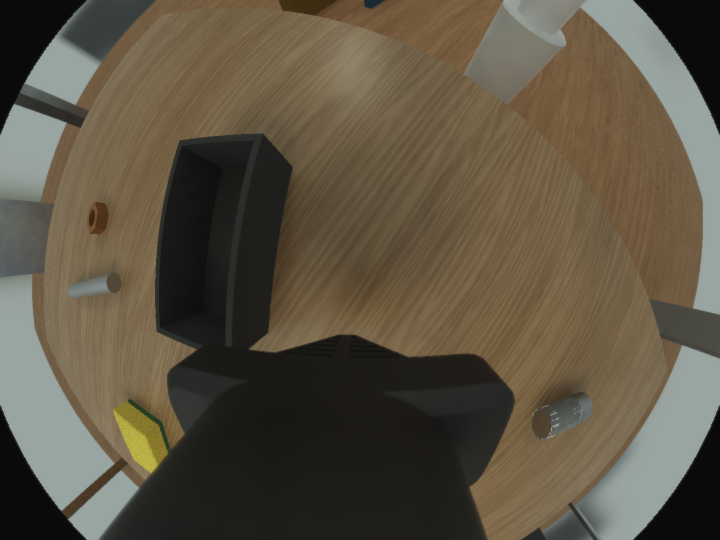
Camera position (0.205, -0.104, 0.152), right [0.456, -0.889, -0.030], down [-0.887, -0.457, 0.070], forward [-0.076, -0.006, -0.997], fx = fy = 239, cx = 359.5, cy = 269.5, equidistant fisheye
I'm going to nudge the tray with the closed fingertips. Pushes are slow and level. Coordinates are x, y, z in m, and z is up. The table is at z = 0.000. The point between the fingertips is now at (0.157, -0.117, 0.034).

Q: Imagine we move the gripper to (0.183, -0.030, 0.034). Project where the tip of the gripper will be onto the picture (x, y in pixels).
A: (231, 229)

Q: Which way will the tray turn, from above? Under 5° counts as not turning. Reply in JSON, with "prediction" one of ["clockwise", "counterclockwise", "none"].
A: {"prediction": "counterclockwise"}

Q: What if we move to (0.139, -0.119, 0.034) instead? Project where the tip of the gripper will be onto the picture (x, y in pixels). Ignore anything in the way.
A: (336, 374)
